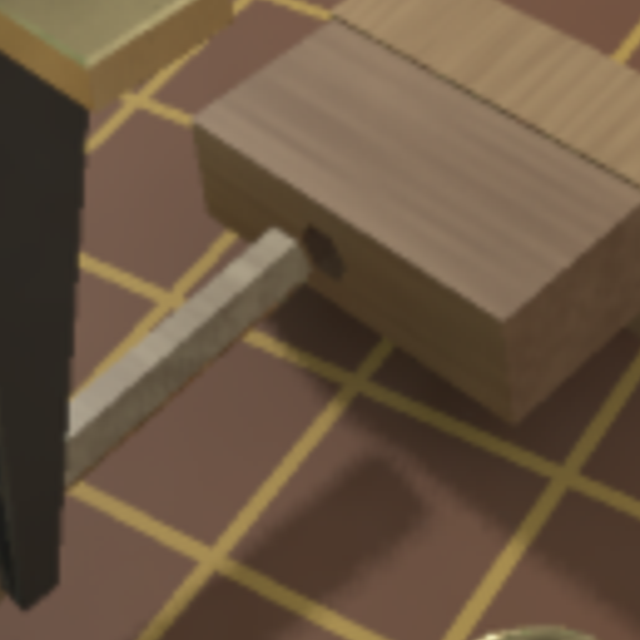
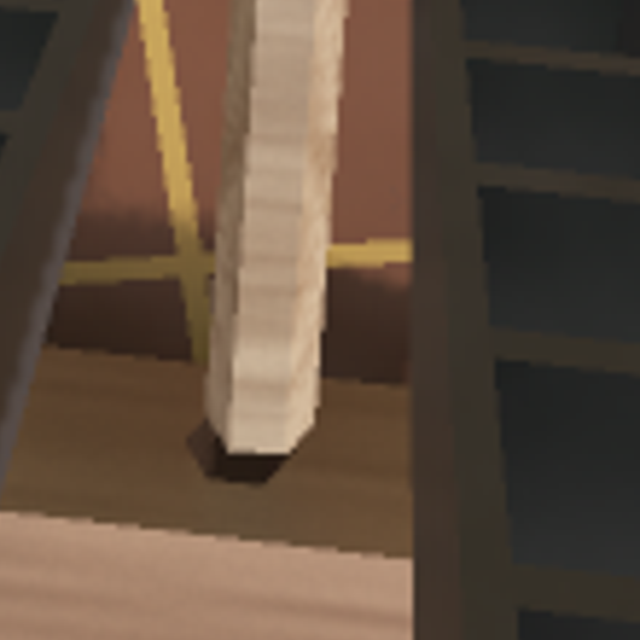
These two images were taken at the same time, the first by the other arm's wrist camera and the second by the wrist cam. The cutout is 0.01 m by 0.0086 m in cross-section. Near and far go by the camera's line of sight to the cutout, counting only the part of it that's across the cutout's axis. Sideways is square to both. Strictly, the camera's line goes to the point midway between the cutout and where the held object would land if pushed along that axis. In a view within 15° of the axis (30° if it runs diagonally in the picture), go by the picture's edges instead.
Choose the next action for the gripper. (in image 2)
Tilt the gripped piece's tail end 3° towards the camera, pivoting on its tip. Shift the gripped piece 1.6 mm left and 2.3 mm away from the camera. Then guide it straight in.
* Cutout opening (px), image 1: (323, 252)
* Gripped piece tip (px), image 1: (289, 255)
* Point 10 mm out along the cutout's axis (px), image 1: (274, 291)
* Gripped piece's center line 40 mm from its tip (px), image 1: (83, 434)
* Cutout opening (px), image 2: (239, 445)
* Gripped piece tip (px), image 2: (259, 418)
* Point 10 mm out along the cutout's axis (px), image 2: (247, 349)
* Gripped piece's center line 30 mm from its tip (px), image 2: (281, 103)
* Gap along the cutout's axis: 5.1 mm
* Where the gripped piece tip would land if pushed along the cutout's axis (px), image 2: (255, 467)
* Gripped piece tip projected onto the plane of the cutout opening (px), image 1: (314, 236)
